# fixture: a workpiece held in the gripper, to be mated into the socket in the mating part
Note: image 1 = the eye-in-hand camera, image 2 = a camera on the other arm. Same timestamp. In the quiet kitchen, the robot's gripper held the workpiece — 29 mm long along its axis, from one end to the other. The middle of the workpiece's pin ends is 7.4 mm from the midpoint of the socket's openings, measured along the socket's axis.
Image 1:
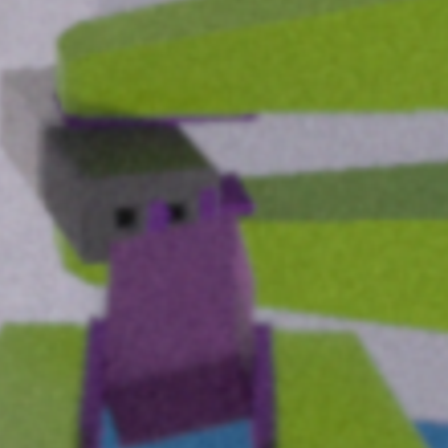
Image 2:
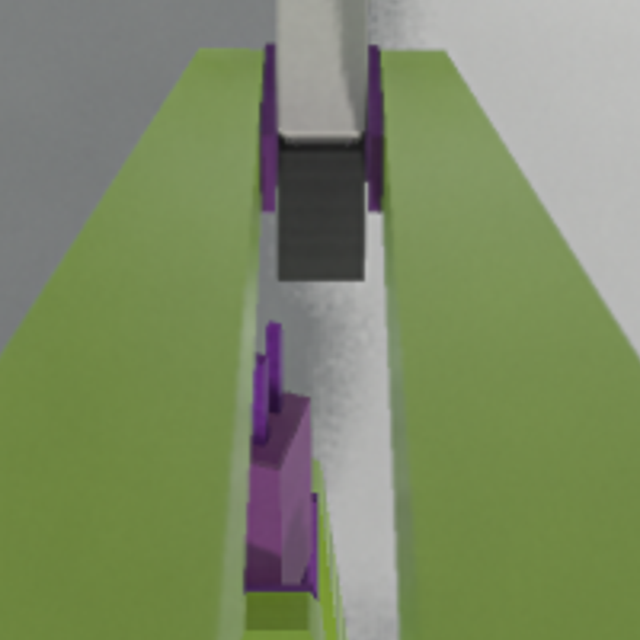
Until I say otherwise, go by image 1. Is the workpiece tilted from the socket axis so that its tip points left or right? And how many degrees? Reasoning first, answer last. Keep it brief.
Tip at (184, 201)
20 mm back along its center line: (180, 333)
If it were straight, that would be at (289, 327)
The difference has a component of 104.3 px left
At about 16.24 px/mm, that's 104.3 / 16.24 = 6.4 mm
Its tail end leans asin(6.4 / 20) = 19° that way, so its tip points right
Answer: 19° right

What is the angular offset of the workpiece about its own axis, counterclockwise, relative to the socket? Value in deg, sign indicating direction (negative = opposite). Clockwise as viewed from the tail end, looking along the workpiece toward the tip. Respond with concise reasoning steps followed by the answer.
Across its tip, its midline runs from (150, 209) to (217, 193)
Matched to the socket, that would run from (149, 200) to (218, 202)
So it's rolled about 17° counterclockwise
Answer: 17

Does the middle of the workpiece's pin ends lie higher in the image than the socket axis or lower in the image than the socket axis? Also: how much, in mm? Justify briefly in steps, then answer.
Tip at (184, 201), socket at (151, 216)
Gap along the axis ≈ 7.4 mm
Pushed straight in, it lands at (150, 160)
Its miss has a component of 55.5 px toward the top of the picture
Scale that way ≈ 13.47 px/mm
Offset = 55.5 / 13.47 = 4.1 mm
Answer: 4.1 mm higher

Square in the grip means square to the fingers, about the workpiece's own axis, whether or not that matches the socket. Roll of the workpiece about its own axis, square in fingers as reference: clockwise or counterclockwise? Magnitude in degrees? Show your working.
Across its tip, its midline runs from (150, 209) to (217, 193)
Square in the fingers, that would run from (149, 200) to (218, 202)
So it's rolled about 17° counterclockwise
Answer: 17° counterclockwise
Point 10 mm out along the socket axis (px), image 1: (197, 274)
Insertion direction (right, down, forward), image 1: [-0.34, -0.41, 0.84]
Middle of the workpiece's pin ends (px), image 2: (266, 342)
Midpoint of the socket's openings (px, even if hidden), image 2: (321, 254)
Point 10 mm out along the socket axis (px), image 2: (320, 374)
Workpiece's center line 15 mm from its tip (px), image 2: (269, 475)
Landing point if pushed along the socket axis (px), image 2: (265, 253)

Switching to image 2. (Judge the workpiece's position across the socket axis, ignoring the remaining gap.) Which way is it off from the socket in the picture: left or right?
Left

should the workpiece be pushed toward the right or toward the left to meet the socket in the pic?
toward the right
